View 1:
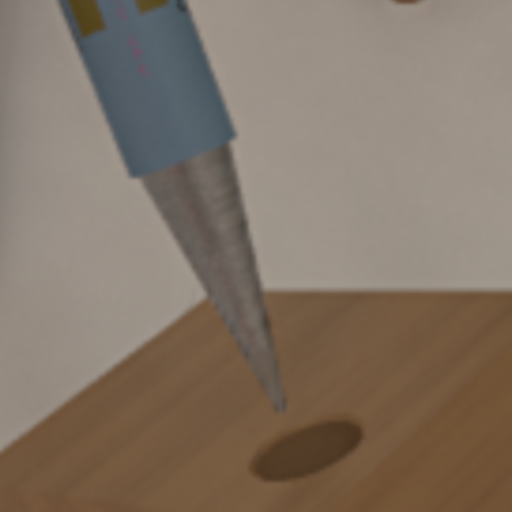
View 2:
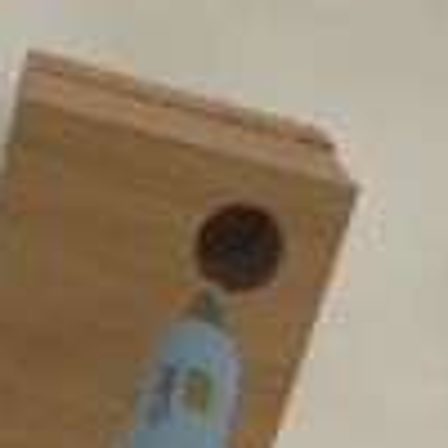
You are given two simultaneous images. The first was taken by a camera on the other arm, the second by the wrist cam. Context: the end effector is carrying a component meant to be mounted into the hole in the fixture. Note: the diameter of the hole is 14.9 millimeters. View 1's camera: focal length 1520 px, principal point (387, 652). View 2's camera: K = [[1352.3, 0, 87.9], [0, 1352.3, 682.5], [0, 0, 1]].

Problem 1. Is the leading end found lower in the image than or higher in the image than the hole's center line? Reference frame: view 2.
Lower
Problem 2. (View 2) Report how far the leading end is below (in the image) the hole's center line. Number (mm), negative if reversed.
+5.0
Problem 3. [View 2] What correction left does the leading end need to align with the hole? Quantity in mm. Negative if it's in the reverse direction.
-4.5
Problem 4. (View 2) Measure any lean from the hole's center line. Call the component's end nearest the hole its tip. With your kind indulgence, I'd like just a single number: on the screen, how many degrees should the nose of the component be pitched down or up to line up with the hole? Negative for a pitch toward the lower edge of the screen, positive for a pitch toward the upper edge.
-5.8°
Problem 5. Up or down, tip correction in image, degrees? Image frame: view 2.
Down 5.8°
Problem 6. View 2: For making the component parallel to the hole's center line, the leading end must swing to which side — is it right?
No
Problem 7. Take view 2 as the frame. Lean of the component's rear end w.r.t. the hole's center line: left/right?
Left
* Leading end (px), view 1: (282, 410)
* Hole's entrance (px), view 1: (307, 446)
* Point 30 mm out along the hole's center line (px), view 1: (220, 232)
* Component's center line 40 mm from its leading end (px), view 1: (164, 108)
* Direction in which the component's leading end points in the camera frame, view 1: [0.34, 0.86, 0.38]
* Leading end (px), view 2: (211, 285)
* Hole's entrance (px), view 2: (238, 250)
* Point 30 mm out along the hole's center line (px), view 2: (255, 298)
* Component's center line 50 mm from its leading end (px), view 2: (179, 412)
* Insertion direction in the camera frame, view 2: [0.01, -0.51, 0.86]
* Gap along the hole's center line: 3.1 mm
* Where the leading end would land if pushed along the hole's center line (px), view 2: (210, 280)
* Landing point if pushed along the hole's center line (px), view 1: (290, 430)
